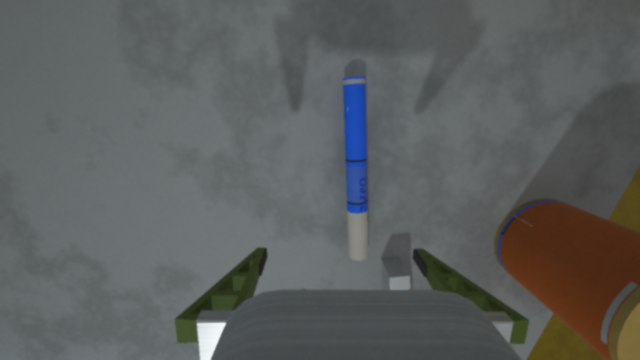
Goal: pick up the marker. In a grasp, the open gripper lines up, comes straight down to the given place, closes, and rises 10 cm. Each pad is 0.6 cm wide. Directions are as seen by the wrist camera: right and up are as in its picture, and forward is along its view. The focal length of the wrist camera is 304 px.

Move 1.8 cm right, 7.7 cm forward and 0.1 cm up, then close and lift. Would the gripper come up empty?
Yes

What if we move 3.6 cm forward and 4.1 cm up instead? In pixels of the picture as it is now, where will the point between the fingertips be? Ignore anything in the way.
(336, 176)

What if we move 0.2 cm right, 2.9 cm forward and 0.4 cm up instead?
(341, 235)

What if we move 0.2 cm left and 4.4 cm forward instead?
(333, 237)

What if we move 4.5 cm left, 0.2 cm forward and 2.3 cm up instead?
(256, 208)

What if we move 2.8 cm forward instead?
(337, 242)

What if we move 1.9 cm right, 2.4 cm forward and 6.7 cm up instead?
(368, 133)

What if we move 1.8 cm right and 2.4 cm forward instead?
(368, 243)
